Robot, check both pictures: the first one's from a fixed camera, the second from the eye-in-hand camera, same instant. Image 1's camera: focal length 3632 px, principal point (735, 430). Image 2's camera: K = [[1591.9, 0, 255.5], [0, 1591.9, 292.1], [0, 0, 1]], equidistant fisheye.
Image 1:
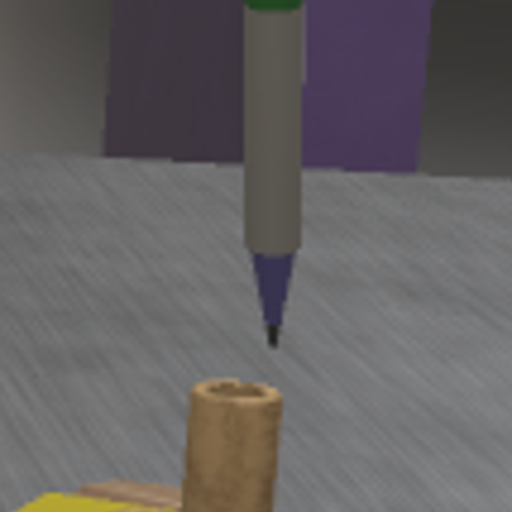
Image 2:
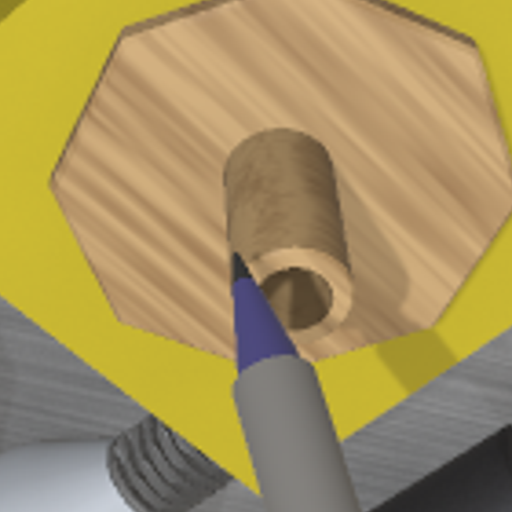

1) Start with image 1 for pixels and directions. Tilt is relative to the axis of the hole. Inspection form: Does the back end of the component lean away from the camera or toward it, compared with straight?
The back end leans 15° toward the camera.
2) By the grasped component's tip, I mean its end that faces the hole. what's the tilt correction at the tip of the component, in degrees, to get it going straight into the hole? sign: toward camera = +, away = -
+15°
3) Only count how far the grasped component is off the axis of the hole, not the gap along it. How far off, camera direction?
10.6 mm too far from the camera.
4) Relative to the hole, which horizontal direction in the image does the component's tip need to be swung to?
Left
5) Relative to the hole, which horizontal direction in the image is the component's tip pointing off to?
Right
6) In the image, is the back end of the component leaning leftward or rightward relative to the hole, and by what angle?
Leftward, 4°
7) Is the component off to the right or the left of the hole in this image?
The right
